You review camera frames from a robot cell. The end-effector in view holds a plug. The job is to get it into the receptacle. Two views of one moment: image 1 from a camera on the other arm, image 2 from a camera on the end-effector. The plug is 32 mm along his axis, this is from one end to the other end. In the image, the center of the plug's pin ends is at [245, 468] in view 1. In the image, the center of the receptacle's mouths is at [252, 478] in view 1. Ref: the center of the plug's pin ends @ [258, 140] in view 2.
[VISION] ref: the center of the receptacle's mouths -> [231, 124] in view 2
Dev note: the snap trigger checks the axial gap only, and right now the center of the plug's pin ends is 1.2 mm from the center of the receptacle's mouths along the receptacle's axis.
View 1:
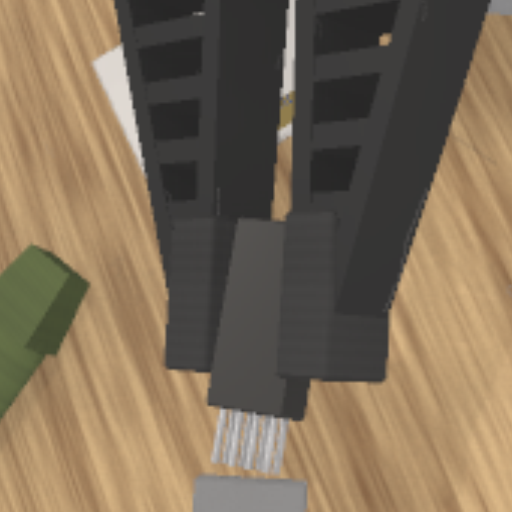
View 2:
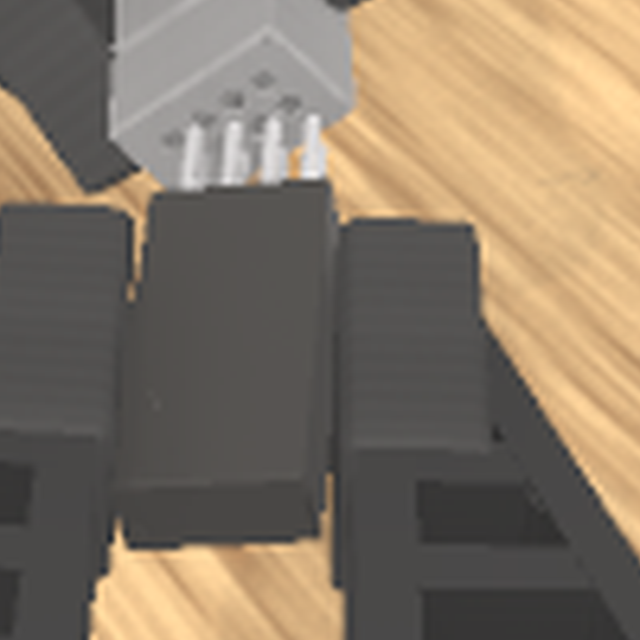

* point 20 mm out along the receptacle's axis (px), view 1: [262, 320]
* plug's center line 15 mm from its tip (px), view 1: [265, 352]
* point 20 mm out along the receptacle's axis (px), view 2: [231, 333]
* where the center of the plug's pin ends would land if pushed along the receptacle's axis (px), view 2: [257, 129]
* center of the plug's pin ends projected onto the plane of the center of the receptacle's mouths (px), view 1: [244, 477]
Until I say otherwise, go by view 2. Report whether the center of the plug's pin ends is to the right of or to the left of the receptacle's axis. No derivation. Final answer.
right
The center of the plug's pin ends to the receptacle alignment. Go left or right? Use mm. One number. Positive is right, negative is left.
-1.7
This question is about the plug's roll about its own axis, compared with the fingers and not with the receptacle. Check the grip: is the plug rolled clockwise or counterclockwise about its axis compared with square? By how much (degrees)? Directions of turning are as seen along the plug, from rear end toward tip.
13° counterclockwise
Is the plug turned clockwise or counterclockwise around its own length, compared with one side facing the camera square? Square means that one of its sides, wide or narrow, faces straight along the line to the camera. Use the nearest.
counterclockwise
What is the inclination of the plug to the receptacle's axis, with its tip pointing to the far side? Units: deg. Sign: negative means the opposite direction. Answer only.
-4
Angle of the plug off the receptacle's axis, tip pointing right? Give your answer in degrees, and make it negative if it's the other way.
5
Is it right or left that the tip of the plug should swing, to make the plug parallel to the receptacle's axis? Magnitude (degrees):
5° left
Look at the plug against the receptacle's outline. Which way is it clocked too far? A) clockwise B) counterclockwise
A
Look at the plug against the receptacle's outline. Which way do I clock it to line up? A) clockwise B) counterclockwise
B
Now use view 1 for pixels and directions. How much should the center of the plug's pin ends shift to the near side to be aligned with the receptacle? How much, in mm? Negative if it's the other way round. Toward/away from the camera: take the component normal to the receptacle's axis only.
1.4
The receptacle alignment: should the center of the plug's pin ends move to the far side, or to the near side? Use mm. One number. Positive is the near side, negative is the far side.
1.4
